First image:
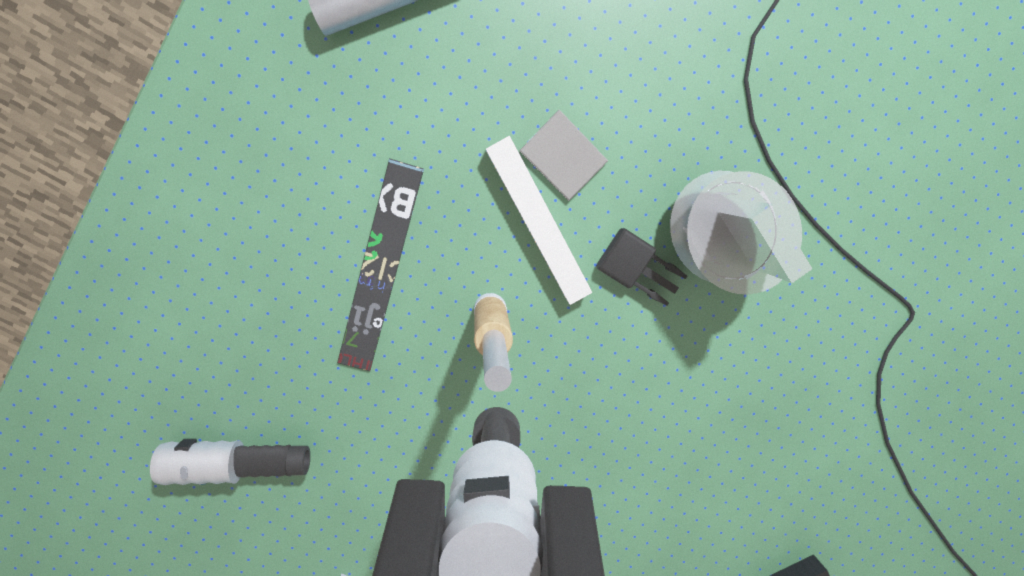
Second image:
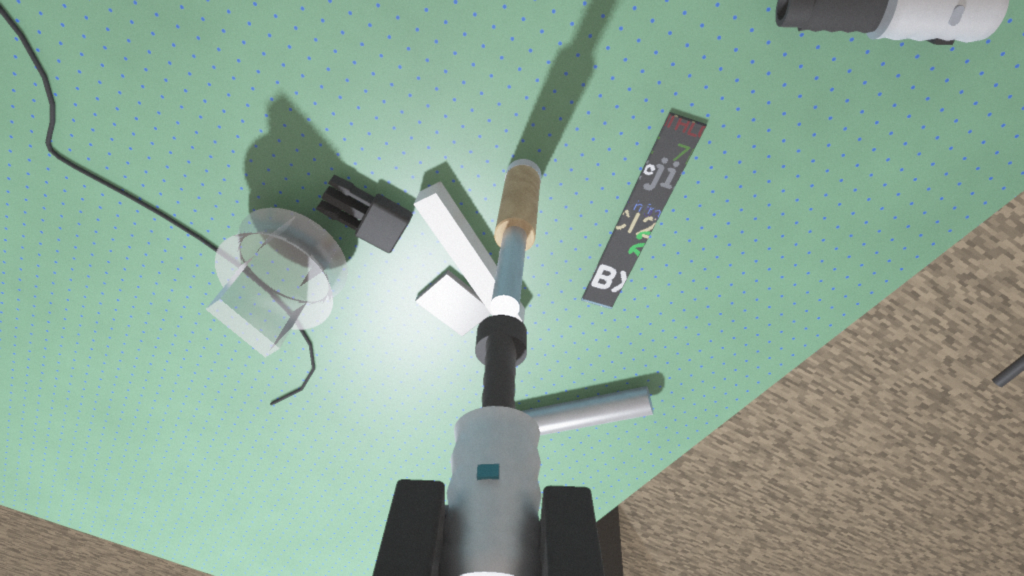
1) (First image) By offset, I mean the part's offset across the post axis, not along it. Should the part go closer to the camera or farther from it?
Closer

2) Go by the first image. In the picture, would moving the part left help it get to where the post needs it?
No

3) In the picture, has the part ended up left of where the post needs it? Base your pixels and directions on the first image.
Yes

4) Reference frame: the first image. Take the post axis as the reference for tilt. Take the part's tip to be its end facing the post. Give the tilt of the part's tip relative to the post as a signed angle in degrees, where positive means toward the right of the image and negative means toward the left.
+3°

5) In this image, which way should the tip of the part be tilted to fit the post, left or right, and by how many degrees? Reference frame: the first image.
Left, 3 degrees

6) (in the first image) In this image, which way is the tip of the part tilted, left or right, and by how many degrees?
Right, 3 degrees

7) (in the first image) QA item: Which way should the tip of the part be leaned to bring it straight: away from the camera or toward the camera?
The tip should be leaned 5° toward the camera.

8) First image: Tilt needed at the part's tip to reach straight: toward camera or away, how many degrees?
Toward, 5°
